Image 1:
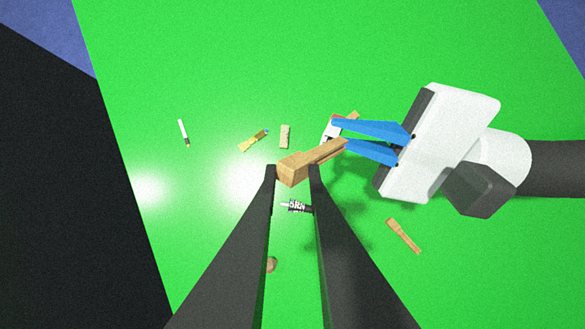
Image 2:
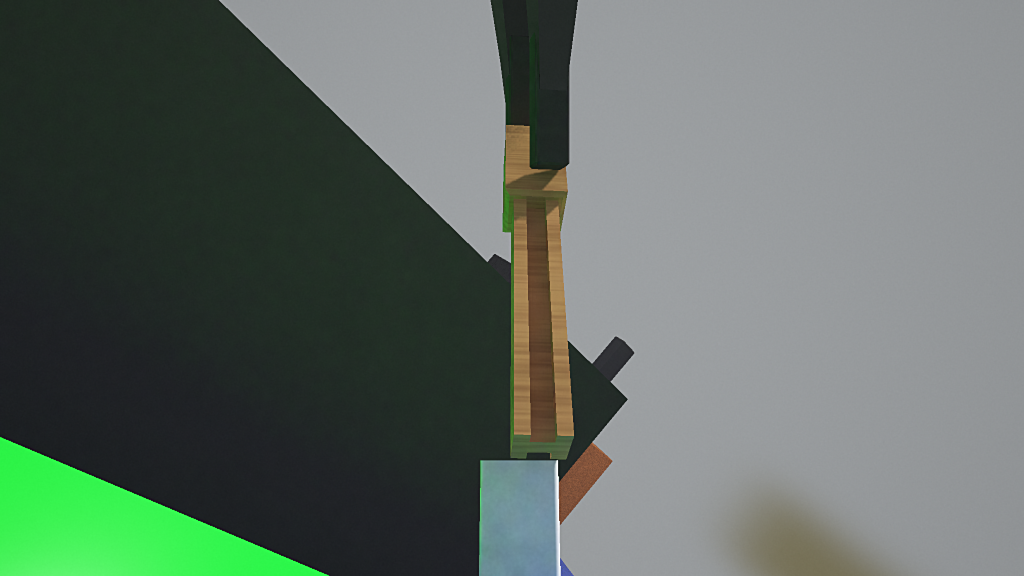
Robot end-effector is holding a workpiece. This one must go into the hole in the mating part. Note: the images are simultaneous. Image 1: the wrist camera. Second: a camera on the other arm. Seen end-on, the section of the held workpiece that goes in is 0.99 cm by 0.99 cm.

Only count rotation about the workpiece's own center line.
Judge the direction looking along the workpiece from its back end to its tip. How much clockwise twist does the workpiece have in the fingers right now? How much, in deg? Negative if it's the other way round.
12
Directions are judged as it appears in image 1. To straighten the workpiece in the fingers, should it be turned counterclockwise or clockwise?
Counterclockwise
